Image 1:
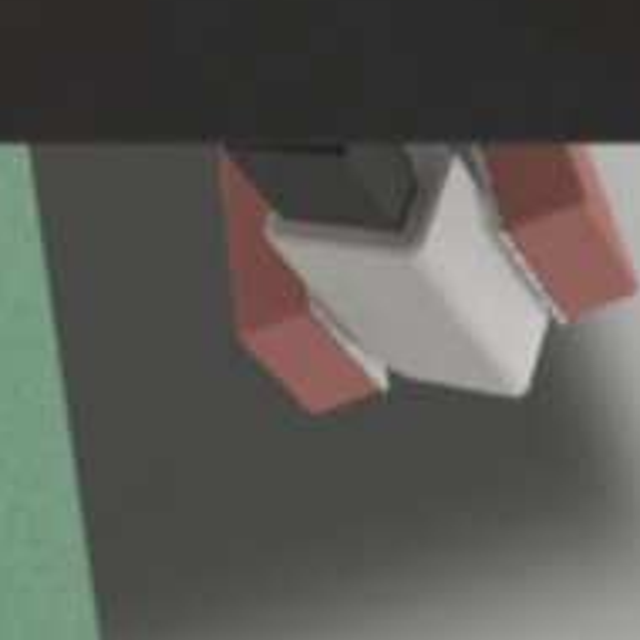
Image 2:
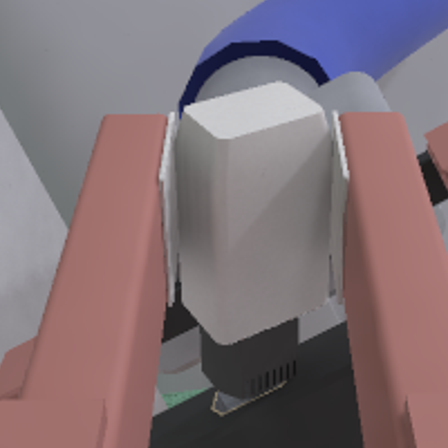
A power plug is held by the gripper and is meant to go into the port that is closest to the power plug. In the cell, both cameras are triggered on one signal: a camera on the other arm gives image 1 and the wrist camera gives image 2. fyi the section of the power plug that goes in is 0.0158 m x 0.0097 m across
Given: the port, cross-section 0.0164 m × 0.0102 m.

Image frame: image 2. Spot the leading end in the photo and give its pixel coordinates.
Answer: [255, 371]
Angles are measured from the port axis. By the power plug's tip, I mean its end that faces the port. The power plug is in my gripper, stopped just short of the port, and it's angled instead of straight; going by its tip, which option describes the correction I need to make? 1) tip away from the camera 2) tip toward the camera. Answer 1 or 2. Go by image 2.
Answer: 2
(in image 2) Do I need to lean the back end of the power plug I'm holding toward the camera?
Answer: No.
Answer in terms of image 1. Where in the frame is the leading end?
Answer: [295, 113]
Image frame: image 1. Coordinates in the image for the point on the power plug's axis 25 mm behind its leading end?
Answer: [391, 237]
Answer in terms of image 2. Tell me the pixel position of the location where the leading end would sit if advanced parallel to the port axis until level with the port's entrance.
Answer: [266, 389]
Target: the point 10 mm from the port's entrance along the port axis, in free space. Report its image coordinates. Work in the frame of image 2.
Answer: [226, 339]
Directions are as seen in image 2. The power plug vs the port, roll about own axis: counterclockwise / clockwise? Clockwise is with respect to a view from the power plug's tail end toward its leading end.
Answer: Counterclockwise
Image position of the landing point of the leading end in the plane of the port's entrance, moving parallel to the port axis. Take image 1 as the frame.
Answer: [296, 81]
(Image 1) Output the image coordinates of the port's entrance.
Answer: [270, 100]
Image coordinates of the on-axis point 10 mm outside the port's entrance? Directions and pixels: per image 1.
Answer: [269, 183]
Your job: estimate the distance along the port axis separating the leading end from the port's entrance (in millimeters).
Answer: 4
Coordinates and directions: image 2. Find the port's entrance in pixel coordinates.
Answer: [254, 386]
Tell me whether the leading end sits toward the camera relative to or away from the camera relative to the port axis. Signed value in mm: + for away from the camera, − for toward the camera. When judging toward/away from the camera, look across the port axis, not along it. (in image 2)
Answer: -5
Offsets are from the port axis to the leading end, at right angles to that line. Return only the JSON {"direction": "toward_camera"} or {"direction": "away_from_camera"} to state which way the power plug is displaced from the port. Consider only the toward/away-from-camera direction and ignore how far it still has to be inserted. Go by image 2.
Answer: {"direction": "toward_camera"}
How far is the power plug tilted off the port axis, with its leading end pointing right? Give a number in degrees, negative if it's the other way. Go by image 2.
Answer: -21.9
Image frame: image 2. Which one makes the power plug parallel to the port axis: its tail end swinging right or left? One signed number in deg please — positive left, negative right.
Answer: 21.9
